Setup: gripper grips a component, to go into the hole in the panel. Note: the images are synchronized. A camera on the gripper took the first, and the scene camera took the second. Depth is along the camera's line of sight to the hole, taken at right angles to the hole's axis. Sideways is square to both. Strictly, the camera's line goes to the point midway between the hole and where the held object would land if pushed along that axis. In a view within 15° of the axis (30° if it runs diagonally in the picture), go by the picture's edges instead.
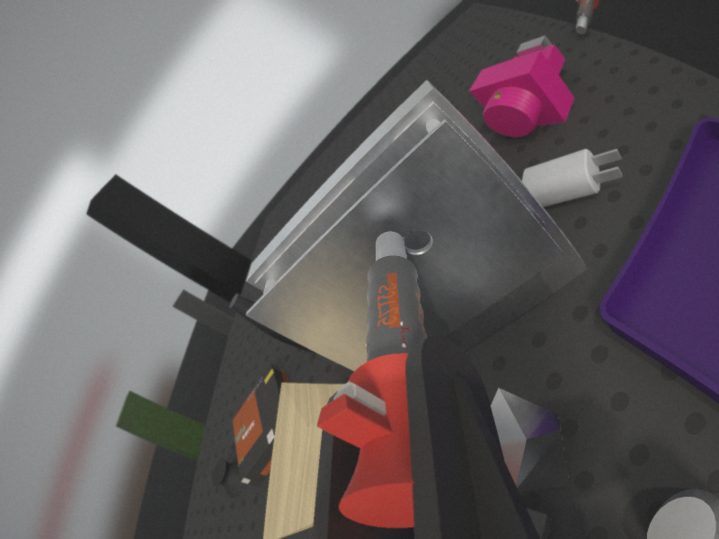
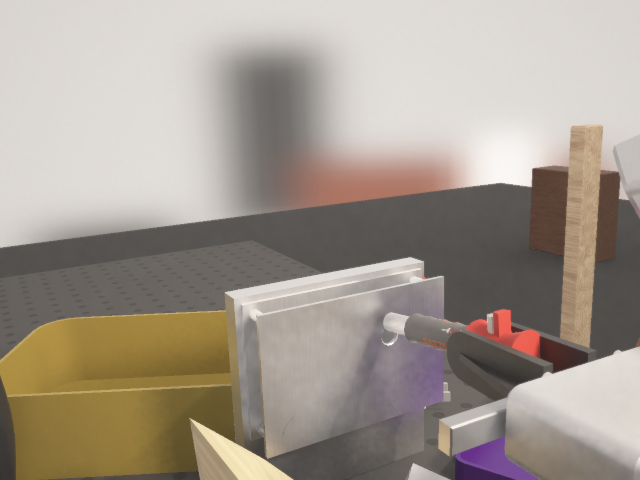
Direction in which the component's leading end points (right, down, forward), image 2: [-0.54, -0.05, 0.84]
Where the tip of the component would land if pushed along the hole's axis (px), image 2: [383, 318]
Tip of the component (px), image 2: [390, 321]
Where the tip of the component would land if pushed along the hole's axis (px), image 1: [388, 233]

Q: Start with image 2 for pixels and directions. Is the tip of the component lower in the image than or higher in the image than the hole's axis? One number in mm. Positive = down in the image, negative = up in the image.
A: -6

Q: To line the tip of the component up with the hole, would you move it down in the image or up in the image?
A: Down
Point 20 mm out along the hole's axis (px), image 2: [415, 348]
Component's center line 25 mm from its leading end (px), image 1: [393, 293]
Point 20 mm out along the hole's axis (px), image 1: [425, 285]
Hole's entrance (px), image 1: [417, 242]

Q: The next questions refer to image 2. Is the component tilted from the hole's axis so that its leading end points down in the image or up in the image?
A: Down

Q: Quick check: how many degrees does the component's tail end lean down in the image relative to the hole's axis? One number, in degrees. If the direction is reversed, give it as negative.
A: -8
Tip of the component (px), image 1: [390, 243]
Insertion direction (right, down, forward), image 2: [-0.48, -0.18, 0.86]
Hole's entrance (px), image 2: [389, 335]
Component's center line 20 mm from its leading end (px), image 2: [418, 328]

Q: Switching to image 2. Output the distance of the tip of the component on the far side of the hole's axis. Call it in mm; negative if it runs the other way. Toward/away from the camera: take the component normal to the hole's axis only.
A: -8

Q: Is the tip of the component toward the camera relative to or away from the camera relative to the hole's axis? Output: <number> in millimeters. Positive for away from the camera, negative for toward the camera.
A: -8
